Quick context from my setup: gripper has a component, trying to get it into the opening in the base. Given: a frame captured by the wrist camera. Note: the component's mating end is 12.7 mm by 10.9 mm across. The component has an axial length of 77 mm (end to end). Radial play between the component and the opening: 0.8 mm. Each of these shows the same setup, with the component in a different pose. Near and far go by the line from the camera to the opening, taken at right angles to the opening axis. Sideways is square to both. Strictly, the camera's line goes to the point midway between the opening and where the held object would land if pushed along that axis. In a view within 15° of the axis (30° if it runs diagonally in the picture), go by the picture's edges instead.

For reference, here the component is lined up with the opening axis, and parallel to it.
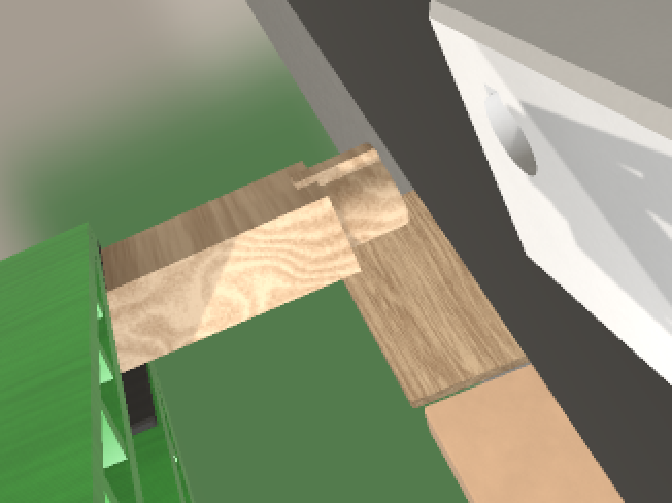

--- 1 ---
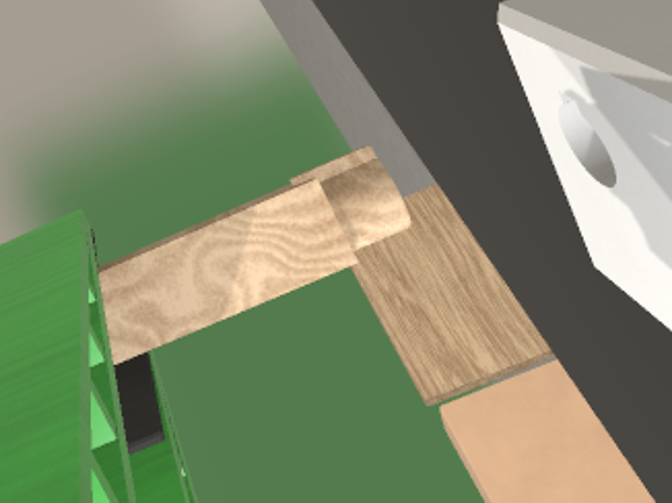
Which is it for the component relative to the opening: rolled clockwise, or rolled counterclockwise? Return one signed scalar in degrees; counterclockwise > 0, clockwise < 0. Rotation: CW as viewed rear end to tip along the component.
22
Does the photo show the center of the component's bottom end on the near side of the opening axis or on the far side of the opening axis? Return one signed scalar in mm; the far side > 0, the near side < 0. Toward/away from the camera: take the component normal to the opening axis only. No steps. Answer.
1

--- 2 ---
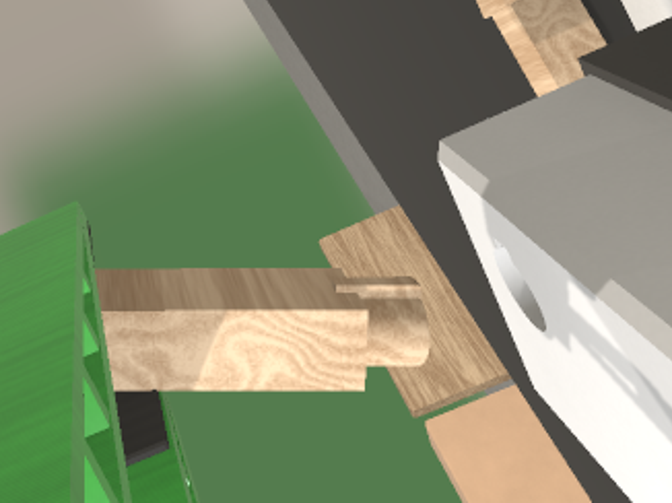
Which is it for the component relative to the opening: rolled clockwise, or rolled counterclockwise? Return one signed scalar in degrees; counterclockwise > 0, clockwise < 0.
2
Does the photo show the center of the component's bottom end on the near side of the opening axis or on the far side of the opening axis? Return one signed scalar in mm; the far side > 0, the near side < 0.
2

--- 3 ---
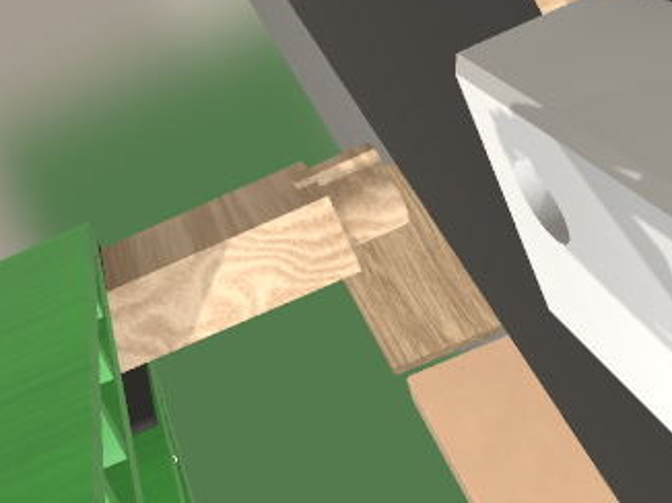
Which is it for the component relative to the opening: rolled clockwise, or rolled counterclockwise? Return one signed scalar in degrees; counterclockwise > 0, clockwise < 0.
2
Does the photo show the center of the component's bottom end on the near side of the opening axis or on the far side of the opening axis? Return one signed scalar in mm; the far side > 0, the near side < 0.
1

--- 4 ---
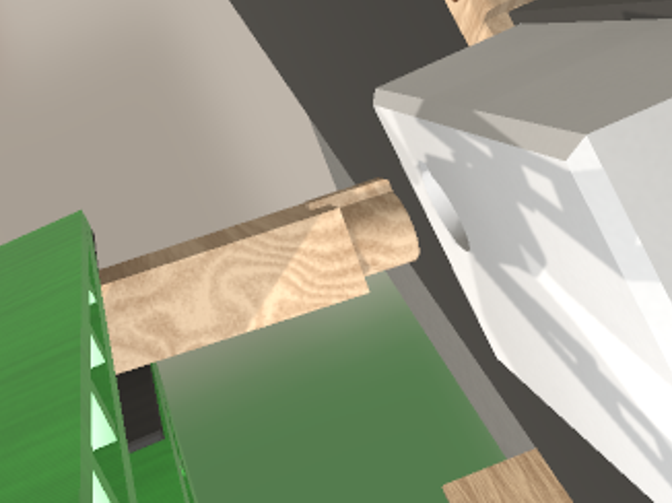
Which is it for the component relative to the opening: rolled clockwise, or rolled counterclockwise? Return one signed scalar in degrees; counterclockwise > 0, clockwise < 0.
2
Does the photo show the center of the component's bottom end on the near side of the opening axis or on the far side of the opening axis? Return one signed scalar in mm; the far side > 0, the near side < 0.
3

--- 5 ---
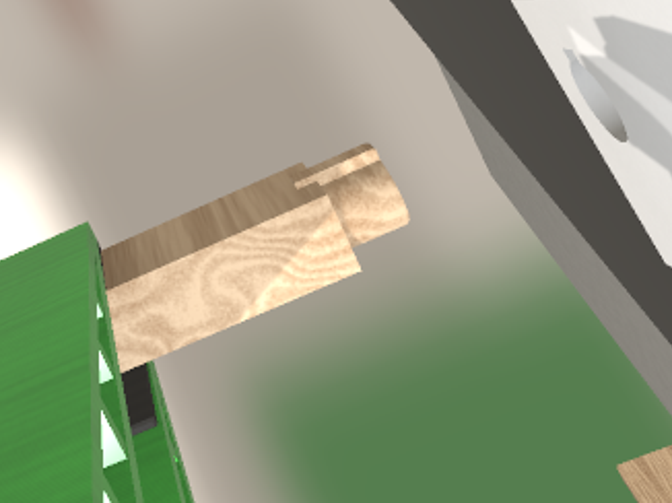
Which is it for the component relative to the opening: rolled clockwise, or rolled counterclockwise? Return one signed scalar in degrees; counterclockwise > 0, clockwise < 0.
-15
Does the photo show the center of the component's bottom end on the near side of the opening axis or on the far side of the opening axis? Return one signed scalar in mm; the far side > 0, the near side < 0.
2

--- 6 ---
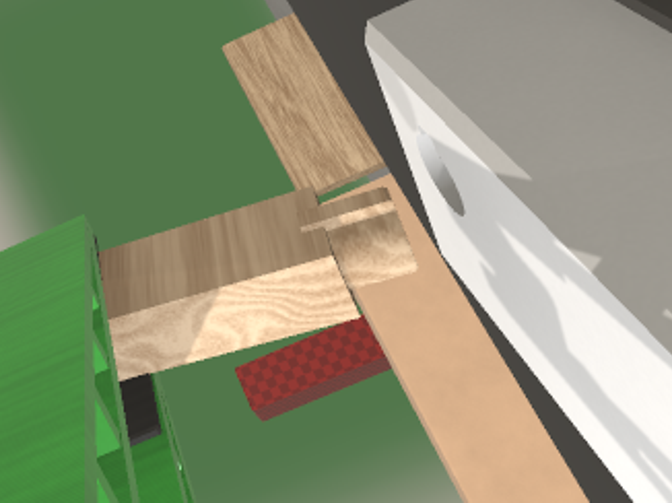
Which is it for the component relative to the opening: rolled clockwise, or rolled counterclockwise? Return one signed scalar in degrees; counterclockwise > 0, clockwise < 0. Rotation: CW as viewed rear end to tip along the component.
-3
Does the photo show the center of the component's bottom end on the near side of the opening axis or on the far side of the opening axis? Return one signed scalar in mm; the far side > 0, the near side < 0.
-5
